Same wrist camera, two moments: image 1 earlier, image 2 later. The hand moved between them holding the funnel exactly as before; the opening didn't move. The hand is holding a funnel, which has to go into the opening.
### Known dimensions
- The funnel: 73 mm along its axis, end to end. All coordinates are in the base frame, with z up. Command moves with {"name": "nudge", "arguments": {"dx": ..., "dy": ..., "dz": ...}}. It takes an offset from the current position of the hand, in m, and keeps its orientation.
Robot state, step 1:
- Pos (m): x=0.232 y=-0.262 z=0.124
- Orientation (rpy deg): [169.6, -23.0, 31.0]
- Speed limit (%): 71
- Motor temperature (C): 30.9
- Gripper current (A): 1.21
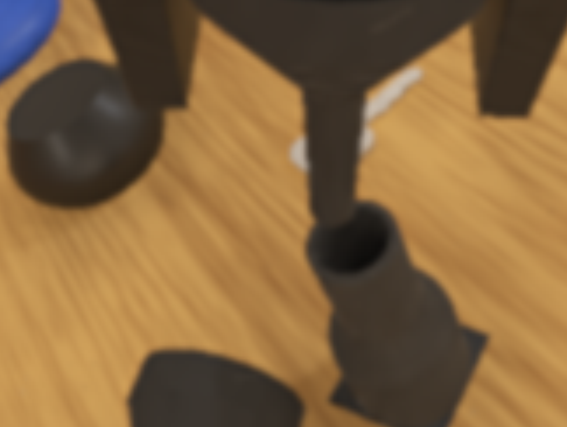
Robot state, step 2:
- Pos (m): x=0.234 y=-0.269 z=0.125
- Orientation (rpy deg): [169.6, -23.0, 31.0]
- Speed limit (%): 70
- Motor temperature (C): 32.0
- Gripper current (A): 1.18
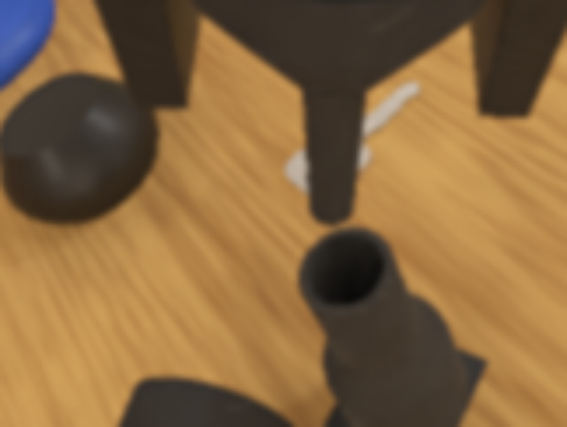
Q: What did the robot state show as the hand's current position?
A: x=0.234 y=-0.269 z=0.125

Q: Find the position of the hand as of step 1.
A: x=0.232 y=-0.262 z=0.124
